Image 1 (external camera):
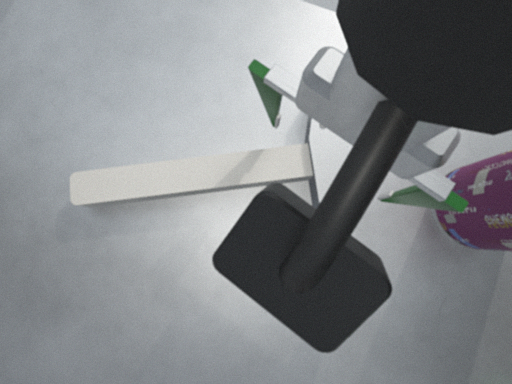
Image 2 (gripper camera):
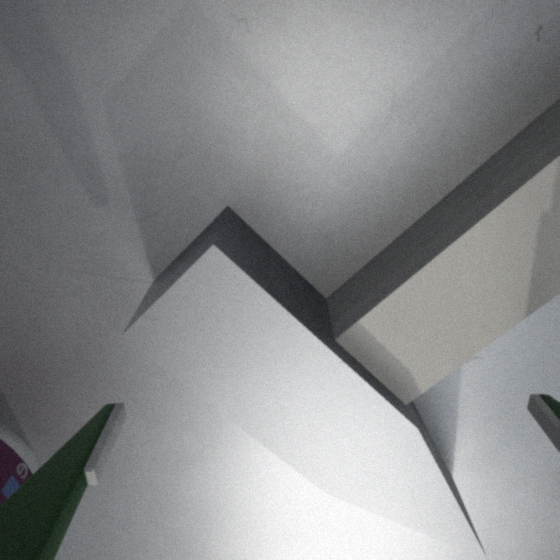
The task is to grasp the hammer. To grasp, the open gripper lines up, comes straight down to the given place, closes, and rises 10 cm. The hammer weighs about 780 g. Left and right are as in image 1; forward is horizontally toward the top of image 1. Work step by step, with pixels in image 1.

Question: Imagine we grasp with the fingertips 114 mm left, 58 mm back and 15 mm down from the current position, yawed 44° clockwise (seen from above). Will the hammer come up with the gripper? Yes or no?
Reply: Open fingertips: [181, 177] and [196, 294]
Their height above the table: 15 mm
Way in: a finger hits the hammer at [181, 174].
Answer: No
